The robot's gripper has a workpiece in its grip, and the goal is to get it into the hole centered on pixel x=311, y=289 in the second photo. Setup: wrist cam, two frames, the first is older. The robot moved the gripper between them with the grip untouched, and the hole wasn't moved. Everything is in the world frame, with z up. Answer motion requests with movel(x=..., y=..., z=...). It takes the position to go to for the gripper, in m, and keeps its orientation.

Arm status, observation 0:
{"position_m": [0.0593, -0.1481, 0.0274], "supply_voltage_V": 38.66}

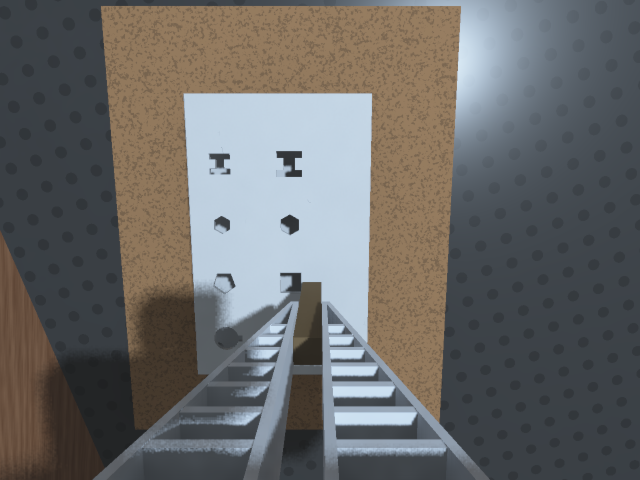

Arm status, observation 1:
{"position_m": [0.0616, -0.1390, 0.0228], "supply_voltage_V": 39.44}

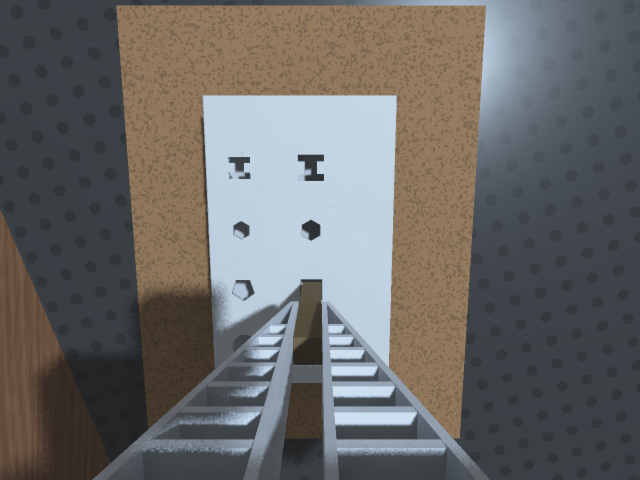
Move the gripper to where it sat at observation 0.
movel(x=0.0593, y=-0.1481, z=0.0274)
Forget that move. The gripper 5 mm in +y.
movel(x=0.0616, y=-0.1340, z=0.0228)
